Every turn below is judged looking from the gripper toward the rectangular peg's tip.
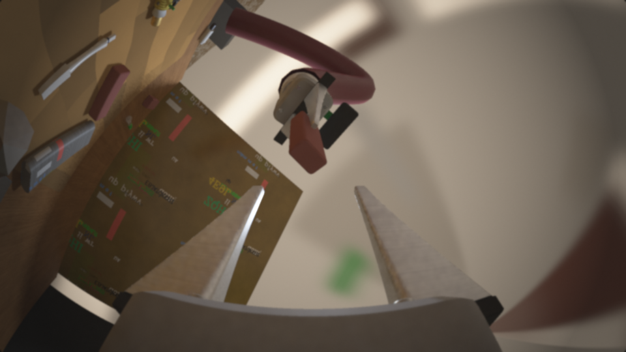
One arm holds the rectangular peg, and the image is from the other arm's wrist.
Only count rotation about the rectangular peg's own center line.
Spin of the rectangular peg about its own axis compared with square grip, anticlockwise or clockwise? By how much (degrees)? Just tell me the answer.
12.5 degrees anticlockwise
